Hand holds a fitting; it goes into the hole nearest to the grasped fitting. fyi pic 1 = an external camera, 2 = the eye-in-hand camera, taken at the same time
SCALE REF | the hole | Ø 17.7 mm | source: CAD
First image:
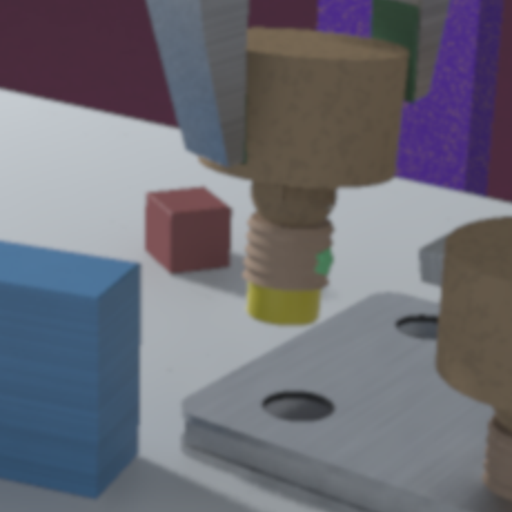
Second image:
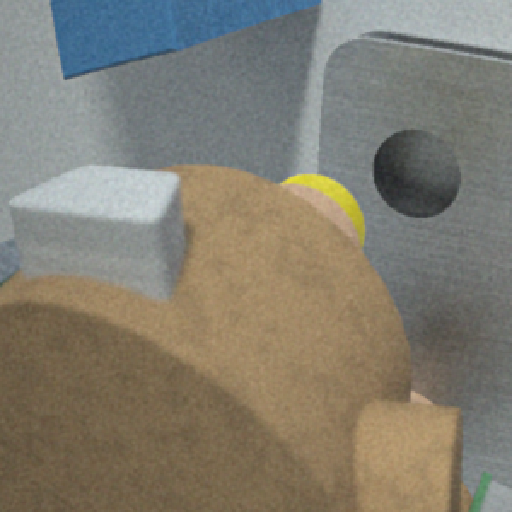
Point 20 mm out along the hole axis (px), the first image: [302, 329]
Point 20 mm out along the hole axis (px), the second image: [380, 217]

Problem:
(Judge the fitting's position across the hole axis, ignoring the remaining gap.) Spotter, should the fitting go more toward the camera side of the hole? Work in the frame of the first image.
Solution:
No

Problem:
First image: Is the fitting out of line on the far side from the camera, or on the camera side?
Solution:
On the camera side, 8 mm.

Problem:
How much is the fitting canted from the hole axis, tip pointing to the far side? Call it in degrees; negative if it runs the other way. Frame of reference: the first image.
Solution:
-6

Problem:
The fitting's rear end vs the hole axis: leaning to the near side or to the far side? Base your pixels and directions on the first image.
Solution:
Far side
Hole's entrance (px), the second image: [415, 174]
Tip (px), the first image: [282, 315]
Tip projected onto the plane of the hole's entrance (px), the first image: [277, 418]
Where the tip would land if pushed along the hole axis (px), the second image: [371, 167]
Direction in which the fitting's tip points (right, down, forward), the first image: [-0.06, 0.96, 0.26]
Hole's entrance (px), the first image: [298, 406]
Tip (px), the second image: [316, 223]
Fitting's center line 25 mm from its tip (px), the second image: [260, 304]

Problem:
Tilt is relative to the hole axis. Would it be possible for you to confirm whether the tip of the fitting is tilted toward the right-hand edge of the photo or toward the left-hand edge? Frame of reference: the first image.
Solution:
It is tilted toward the left-hand edge.

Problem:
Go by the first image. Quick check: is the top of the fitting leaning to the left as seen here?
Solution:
No.
